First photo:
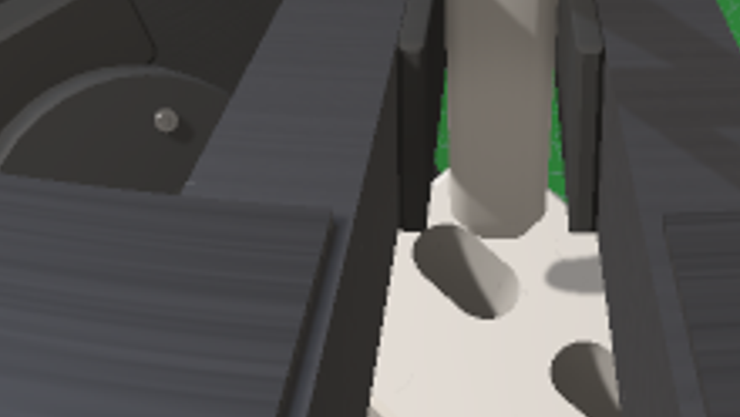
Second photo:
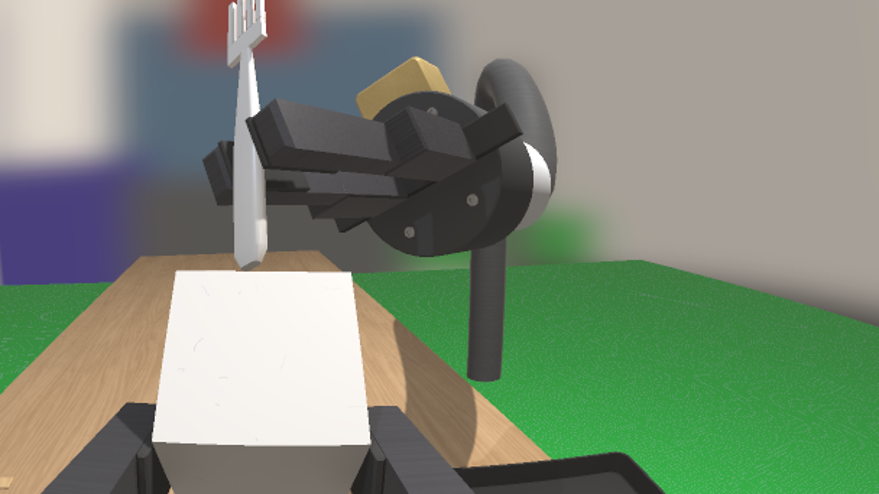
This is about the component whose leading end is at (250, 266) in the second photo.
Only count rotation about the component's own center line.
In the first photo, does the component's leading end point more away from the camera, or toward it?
Away
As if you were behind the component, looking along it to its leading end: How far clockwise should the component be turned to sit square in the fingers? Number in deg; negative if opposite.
0
